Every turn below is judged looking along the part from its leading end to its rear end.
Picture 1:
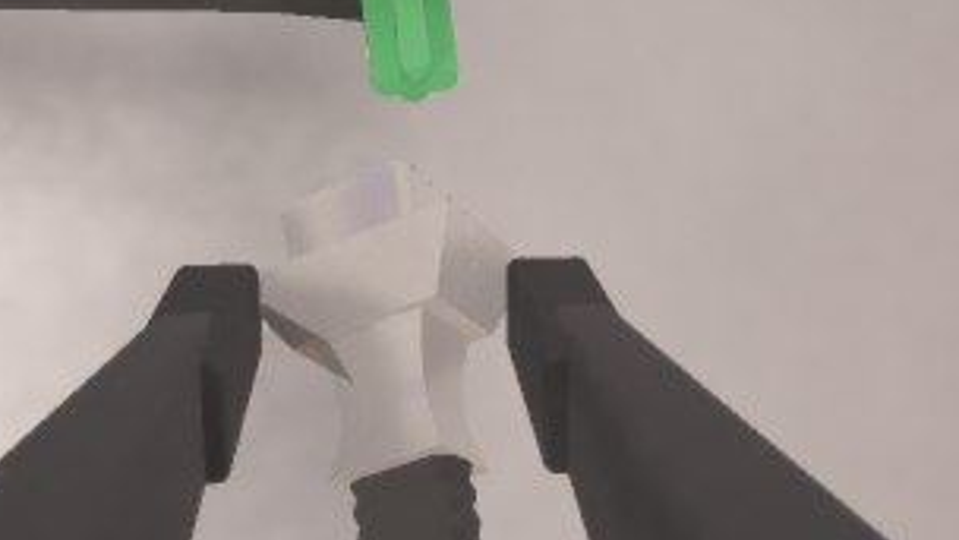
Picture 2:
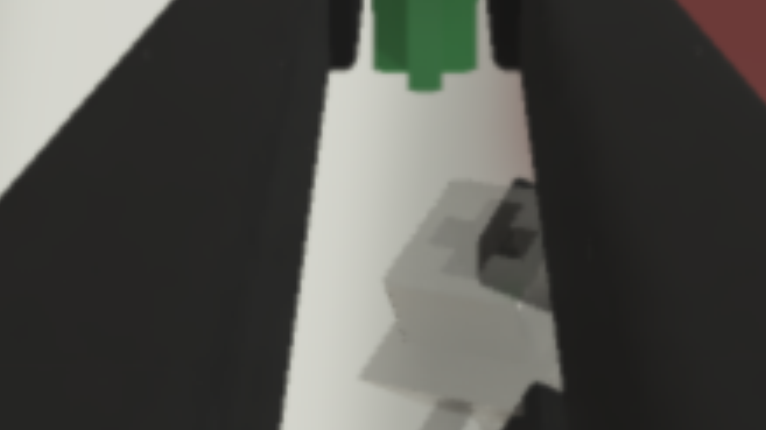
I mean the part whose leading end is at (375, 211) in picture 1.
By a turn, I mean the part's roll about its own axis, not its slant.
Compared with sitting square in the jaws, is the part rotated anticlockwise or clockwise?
clockwise

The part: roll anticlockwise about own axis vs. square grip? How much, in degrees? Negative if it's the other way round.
-30.1
